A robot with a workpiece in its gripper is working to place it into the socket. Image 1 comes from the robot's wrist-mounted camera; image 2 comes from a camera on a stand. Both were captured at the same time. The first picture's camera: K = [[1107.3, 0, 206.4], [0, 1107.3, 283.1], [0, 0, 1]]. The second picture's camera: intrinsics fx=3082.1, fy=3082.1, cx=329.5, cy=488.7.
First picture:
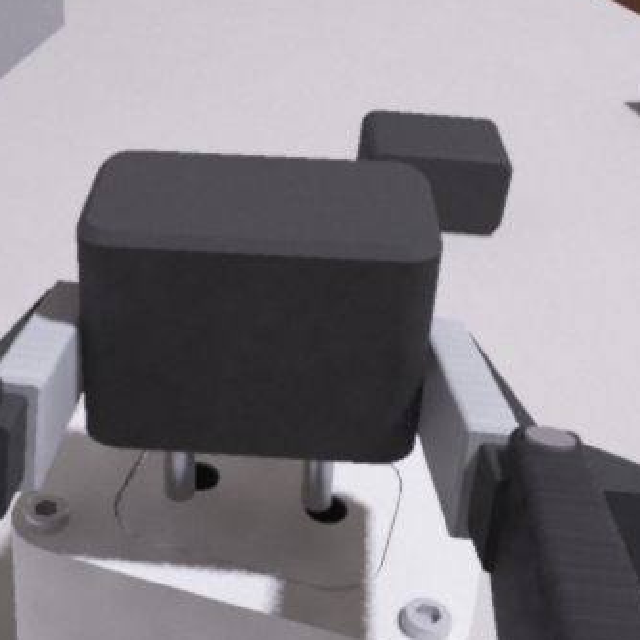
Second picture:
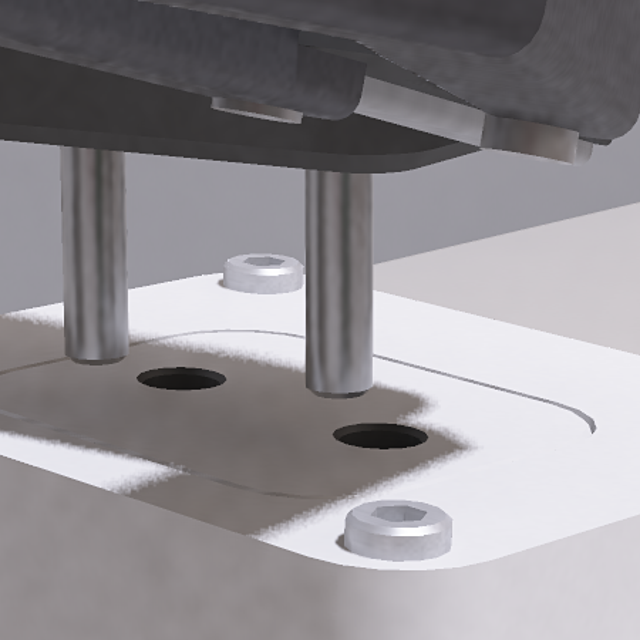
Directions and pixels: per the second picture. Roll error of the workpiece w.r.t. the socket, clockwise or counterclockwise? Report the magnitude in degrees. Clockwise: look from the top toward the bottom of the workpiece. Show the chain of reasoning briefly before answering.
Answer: Across its bottom, its midline runs from (71, 356) to (367, 396)
Matched to the socket, that would run from (98, 349) to (341, 404)
So it's rolled about 14° counterclockwise
So: Counterclockwise, 14 degrees
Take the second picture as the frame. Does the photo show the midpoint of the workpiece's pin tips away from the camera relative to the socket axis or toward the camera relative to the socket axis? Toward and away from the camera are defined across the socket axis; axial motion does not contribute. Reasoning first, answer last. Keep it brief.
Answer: The second picture: bottom at (215, 375), socket at (278, 406)
The first picture: bottom at (247, 498), socket at (261, 492)
Let g be the gap along the axis, d the offset away from the second picture's camera, and s the offset to the right in the second picture
s ≈ -4.2 mm
In the second picture it looks 1.9 mm out along the axis: 0.96 g + 0.26 d = 1.9
In the first picture it looks -1.9 mm across the axis (right is positive): -0.56 d + 0.83 s = -1.9
Solving: g = 2.7 mm, d = -2.8 mm
So: Toward
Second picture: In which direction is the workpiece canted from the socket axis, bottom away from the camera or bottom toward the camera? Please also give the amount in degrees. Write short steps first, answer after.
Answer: If it were straight, the workpiece would be seen about 75° from end-on
It's seen about 77° from end-on
Its top leans 77 - 75 = 2° away from the camera, so its bottom points toward the camera
So: Toward, 2 degrees
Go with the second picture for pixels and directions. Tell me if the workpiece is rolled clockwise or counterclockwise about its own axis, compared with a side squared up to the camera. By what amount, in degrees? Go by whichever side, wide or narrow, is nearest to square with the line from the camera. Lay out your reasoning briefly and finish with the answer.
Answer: Across its bottom, its midline runs from (71, 356) to (367, 396)
Square to the camera, that would run from (39, 377) to (390, 374)
So it's rolled about 33° clockwise
So: Clockwise, 33 degrees
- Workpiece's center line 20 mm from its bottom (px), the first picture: (252, 380)
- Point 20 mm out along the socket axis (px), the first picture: (273, 379)
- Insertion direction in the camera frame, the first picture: [-0.05, 0.85, 0.52]
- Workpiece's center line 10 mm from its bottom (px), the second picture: (213, 226)
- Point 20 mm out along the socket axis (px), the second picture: (284, 111)
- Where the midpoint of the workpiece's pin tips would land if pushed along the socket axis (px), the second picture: (214, 416)
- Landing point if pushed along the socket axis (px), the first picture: (246, 513)
